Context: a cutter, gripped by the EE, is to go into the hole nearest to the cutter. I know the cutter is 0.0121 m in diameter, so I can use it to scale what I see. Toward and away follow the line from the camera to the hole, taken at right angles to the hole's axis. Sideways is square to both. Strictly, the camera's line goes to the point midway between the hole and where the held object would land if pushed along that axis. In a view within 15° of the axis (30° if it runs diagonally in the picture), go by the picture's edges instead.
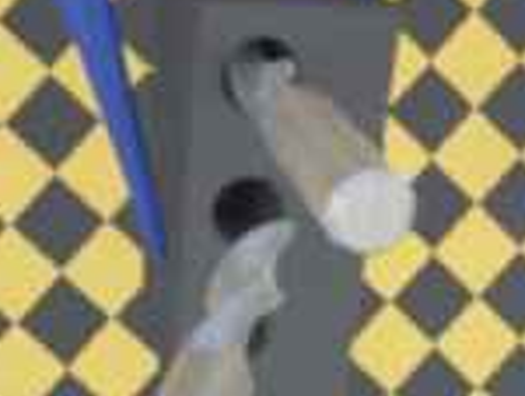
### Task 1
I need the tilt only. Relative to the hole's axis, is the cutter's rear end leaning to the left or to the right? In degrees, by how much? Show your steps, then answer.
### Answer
Leading end at (267, 239)
50 mm back along its center line: (216, 367)
If it were straight, that would be at (336, 367)
The difference has a component of 105.0 px to the left
At about 6.86 px/mm, that's 105.0 / 6.86 = 15.3 mm
Its rear end leans asin(15.3 / 50) = 18° that way, so its leading end points to the right
Answer: Left, 18°
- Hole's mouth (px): (247, 212)
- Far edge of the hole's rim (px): (263, 241)
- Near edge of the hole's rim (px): (231, 183)
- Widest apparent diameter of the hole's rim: 73 px
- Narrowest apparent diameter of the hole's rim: 66 px
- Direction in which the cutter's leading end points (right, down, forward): [0.22, -0.49, 0.84]
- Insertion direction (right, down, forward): [-0.13, -0.49, 0.86]
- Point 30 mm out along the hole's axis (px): (279, 272)
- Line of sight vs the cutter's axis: 23°
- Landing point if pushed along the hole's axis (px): (247, 203)
